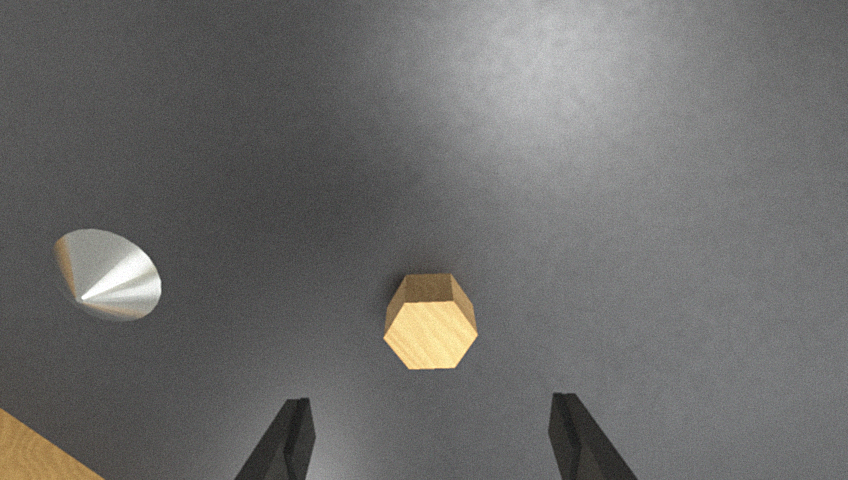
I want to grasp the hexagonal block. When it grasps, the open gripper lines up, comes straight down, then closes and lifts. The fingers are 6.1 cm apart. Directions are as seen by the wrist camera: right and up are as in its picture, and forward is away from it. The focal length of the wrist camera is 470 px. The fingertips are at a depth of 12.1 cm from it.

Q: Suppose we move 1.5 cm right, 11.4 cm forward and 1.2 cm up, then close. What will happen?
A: A finger hits the hexagonal block on the way in.

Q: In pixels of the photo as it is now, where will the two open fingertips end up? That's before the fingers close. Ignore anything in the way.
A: [396, 307] and [517, 304]
